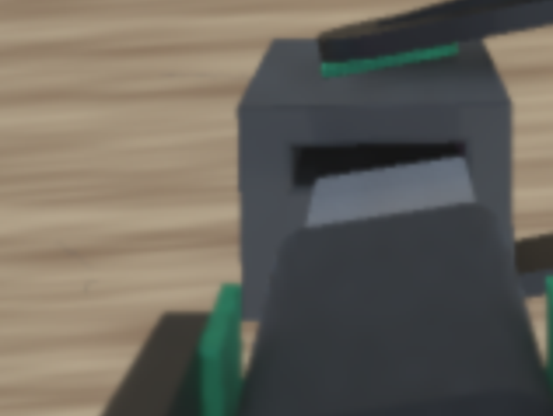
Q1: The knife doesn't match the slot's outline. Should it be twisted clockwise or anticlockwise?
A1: clockwise

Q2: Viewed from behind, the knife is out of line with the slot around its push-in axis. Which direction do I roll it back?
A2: Clockwise

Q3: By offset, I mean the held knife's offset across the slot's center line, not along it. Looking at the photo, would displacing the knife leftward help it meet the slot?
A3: Yes

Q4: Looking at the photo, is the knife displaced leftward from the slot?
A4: No
